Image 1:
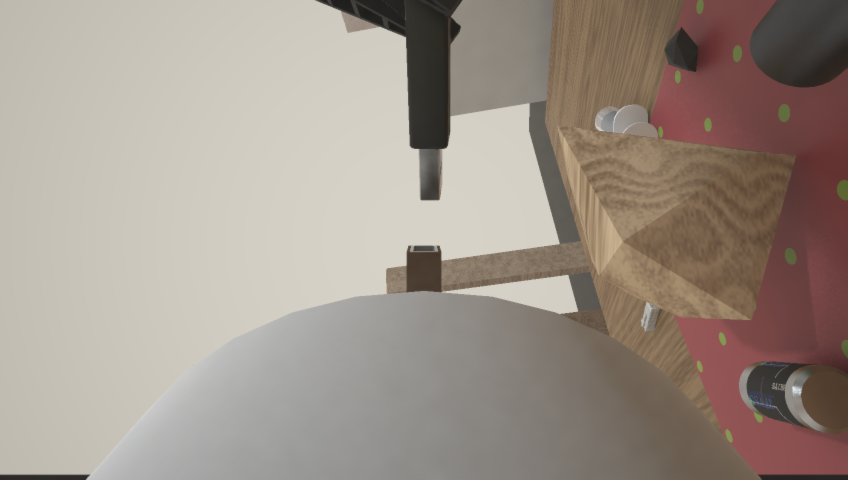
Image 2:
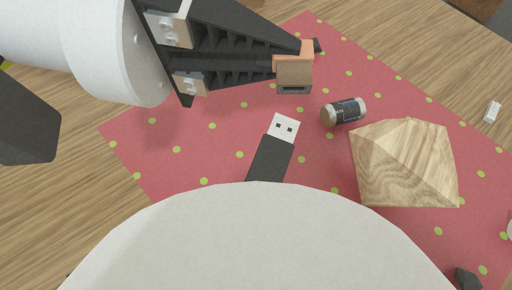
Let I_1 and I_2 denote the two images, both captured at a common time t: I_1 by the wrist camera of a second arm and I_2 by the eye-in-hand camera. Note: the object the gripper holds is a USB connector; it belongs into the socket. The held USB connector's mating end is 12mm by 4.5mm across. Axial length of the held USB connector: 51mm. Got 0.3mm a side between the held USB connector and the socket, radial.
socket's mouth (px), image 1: (423,248)
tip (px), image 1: (431,191)
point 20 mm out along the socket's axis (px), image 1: (423,165)
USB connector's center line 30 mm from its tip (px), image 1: (429,54)
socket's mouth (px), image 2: (294,89)
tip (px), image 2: (287,118)
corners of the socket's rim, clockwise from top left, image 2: (280,86), (308,86), (307,92), (279,92)
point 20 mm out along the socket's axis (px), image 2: (296,129)
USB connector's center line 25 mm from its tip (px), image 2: (268,169)
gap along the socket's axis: 13.9 mm
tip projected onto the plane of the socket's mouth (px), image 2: (285,91)
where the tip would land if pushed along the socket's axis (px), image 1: (431,250)
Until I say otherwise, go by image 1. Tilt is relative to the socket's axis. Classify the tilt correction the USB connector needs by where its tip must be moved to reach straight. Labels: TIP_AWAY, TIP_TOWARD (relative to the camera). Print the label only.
TIP_TOWARD
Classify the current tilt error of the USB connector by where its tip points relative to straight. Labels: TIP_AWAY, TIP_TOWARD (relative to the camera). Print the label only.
TIP_AWAY
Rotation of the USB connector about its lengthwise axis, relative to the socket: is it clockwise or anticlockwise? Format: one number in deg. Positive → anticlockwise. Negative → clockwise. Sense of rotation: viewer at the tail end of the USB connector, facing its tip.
-5
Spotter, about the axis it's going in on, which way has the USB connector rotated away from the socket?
Clockwise
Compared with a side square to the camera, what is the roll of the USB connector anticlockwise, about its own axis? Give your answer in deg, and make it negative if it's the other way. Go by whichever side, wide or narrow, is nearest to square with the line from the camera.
-5
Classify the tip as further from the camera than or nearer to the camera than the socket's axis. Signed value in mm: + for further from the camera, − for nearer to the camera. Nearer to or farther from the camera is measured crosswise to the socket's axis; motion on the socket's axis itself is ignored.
-3.6
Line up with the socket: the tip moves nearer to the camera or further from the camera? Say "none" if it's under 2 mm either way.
further
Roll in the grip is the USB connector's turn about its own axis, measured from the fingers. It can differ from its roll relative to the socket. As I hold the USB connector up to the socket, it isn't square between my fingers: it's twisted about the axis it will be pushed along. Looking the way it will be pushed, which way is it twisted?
Clockwise
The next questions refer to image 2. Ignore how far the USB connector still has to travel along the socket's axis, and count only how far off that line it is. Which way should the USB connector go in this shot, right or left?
It should go right.
